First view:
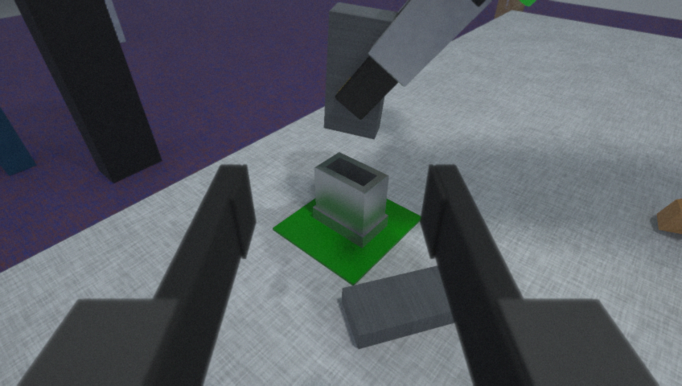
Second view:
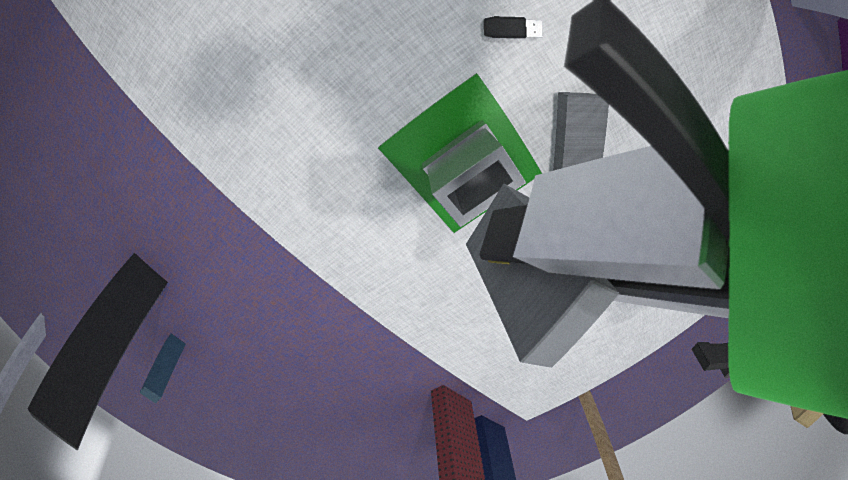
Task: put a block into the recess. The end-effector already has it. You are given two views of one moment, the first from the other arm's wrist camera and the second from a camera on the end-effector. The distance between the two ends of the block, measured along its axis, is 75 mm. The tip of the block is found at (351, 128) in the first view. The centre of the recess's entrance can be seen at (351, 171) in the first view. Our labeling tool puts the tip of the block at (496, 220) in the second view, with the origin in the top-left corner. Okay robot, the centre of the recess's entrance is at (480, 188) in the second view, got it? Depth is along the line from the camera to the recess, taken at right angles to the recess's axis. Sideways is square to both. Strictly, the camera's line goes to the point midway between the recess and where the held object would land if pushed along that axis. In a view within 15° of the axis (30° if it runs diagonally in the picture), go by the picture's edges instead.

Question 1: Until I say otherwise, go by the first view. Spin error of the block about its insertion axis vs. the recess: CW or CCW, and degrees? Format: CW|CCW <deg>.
CCW 24.2
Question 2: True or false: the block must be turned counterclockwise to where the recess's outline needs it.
False
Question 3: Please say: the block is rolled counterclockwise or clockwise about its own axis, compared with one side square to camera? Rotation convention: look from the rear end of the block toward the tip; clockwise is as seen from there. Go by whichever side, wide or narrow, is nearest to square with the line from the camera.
clockwise
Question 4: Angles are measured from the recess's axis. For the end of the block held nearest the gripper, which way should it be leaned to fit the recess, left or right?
left
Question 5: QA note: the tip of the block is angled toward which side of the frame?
Left
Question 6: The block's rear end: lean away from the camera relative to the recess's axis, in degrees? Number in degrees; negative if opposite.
-3.6
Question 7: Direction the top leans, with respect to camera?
Toward the camera.
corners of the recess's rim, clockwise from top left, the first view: (325, 166), (339, 157), (377, 175), (363, 186)
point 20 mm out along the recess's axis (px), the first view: (351, 148)
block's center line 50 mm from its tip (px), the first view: (359, 55)
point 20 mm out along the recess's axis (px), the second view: (488, 204)
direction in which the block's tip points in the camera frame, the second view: [-0.14, -0.51, 0.85]
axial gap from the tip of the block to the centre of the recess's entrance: 36 mm
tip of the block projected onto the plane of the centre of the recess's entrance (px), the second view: (480, 188)
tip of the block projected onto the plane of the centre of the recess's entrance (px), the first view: (350, 171)
